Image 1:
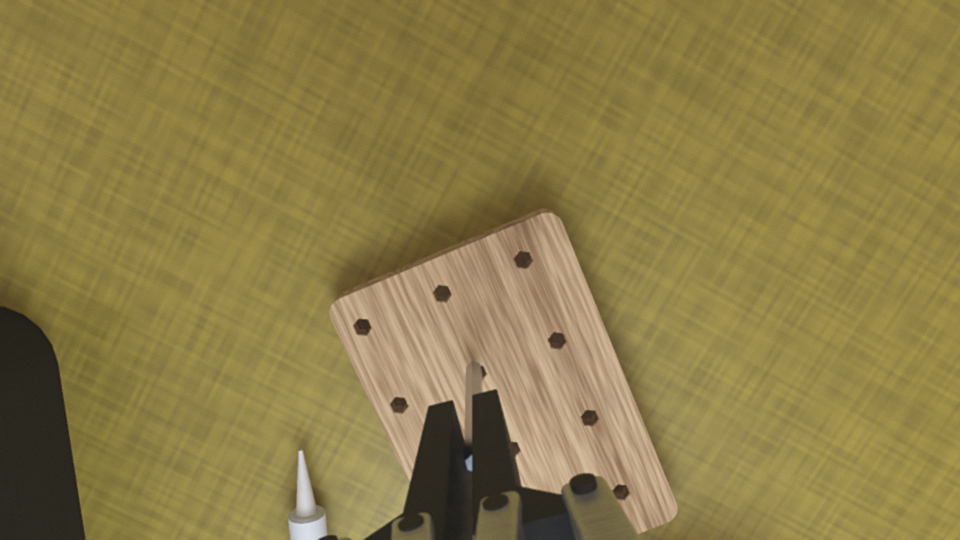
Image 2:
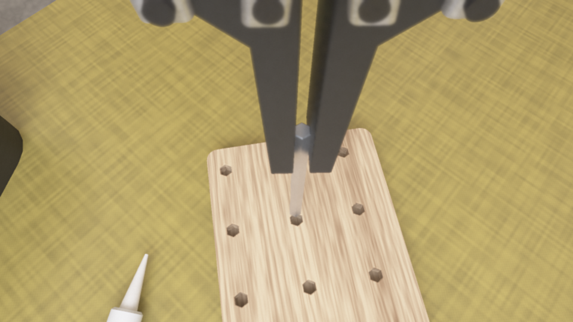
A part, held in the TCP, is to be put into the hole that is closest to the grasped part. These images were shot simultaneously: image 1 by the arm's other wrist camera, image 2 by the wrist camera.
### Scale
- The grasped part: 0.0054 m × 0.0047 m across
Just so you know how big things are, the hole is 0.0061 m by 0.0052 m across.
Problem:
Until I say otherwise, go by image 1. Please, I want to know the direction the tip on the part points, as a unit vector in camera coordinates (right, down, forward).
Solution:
[-0.01, -0.20, 0.98]
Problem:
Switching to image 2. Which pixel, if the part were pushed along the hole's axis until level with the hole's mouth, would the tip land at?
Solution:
(294, 213)
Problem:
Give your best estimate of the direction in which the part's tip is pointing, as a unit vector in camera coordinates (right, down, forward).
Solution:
[-0.01, 0.43, 0.90]
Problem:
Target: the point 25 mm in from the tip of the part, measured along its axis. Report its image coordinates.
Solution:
(296, 190)
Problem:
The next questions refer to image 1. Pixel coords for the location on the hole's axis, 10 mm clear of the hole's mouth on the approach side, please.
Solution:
(477, 383)
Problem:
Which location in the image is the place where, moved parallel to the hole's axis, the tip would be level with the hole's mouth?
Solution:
(473, 365)
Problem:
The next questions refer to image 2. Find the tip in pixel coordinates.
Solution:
(295, 211)
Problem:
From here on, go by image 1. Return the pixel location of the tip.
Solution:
(473, 368)
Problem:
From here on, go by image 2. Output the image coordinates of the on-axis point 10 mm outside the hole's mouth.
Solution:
(297, 212)
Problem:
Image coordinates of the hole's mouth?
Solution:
(296, 219)
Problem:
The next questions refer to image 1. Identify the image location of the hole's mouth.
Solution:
(477, 373)
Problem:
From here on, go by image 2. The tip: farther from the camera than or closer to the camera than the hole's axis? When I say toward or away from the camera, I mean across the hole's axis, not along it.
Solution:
Farther
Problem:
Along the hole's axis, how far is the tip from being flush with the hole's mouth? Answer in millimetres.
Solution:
2.7 mm
